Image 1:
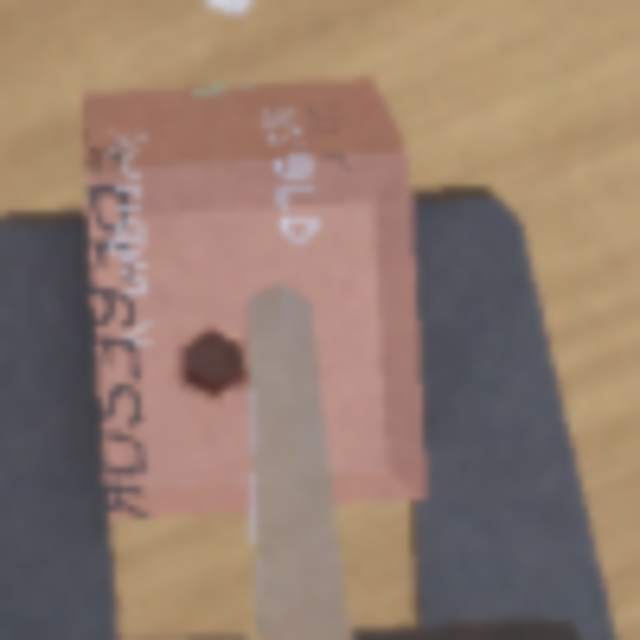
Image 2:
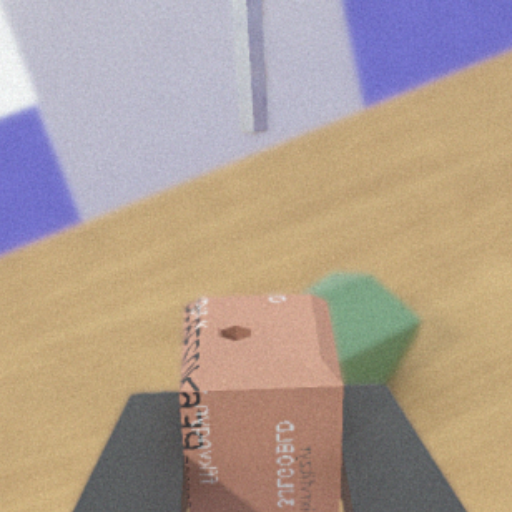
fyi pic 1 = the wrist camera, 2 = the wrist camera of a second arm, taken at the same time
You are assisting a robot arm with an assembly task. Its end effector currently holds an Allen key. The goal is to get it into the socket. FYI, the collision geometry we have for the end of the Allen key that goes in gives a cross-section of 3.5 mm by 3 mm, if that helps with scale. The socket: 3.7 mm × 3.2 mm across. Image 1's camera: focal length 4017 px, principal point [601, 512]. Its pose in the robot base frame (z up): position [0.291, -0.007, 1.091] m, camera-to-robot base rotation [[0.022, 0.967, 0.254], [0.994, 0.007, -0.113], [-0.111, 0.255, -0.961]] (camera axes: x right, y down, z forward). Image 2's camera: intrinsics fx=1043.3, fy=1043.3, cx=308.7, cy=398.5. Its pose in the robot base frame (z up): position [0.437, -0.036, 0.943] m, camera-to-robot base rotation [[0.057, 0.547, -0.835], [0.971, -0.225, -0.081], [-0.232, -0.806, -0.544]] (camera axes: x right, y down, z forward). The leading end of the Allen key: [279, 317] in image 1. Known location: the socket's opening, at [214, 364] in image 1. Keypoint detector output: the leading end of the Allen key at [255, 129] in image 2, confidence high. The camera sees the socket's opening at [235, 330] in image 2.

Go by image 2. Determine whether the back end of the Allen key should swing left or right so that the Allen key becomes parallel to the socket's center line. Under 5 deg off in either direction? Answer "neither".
neither

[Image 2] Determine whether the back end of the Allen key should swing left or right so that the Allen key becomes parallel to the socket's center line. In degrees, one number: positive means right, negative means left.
2

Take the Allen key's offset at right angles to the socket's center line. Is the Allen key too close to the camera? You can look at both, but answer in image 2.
No.

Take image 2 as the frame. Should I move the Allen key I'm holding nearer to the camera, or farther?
I should move it nearer.

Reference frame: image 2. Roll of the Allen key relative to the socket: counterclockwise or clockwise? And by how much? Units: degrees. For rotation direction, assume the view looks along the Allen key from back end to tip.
clockwise, 5 deg

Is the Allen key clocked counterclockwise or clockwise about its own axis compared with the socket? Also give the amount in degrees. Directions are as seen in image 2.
clockwise, 5 deg

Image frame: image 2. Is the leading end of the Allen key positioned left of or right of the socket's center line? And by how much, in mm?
right, 2.8 mm
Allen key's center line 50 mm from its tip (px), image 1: [300, 604]
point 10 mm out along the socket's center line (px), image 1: [220, 407]
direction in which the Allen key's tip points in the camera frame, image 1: [-0.09, -0.25, 0.96]
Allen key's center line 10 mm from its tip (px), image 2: [249, 31]
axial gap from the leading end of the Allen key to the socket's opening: 20.3 mm
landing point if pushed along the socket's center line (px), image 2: [259, 301]
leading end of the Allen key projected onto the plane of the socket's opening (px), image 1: [260, 238]
